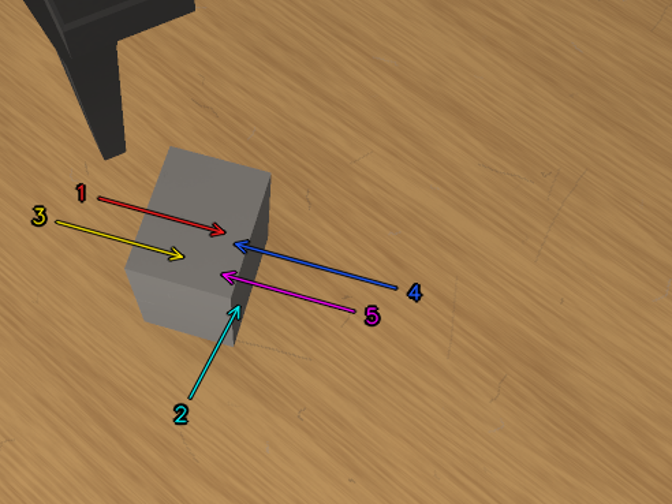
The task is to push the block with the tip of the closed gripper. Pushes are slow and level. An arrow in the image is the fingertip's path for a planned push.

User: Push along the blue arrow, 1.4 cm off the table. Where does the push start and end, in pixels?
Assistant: From [395, 288] to [235, 244]

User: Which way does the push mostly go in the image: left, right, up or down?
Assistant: left

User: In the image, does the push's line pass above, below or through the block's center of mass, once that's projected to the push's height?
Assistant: Above it

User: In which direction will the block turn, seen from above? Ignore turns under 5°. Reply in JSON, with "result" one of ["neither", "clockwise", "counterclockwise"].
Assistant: {"result": "counterclockwise"}
